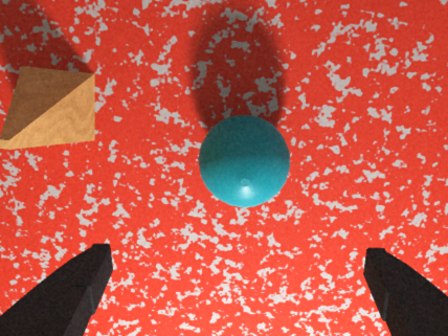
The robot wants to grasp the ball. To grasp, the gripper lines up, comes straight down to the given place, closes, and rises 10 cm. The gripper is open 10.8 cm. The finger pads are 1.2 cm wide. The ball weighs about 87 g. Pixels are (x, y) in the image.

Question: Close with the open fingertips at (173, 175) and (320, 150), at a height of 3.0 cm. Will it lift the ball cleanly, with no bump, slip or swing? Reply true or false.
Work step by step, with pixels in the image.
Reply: Way in: clear.
The fingers overlap it by 3.5 cm from their tips.
Width at the pads: 6.4 cm
Once gripped, the pads press on it head-on.
Weight: about 87 g
Center of mass: (244, 160), 0.3 cm horizontally from the middle of where it's gripped
The pads can hold that.
Answer: true
